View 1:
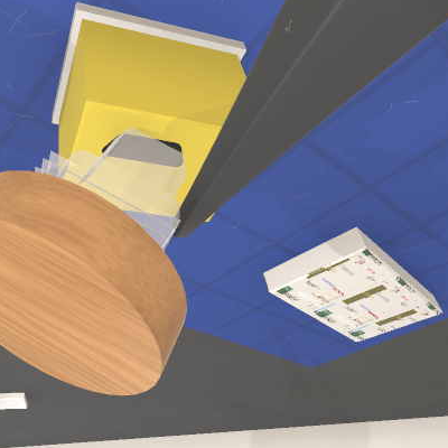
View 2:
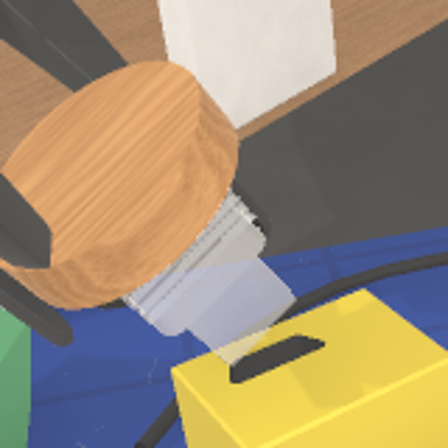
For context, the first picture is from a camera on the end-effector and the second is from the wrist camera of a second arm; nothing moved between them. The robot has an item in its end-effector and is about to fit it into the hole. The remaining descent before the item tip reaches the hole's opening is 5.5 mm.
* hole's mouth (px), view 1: [146, 150]
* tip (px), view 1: [154, 148]
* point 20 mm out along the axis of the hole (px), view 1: [154, 200]
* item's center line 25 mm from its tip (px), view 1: [116, 202]
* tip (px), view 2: [258, 327]
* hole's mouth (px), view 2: [273, 356]
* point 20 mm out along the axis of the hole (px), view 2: [262, 285]
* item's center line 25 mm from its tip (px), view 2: [198, 268]
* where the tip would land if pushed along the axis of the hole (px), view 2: [261, 346]
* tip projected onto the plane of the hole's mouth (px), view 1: [152, 135]
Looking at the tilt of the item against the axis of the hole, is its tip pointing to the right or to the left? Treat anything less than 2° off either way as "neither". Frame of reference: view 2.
right
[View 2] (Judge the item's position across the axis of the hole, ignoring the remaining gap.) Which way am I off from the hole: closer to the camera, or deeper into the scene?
Deeper into the scene.
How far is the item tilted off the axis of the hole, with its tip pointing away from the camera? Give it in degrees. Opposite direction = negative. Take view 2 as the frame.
15
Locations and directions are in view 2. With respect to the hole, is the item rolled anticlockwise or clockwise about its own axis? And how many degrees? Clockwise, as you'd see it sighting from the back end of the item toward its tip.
anticlockwise, 2°
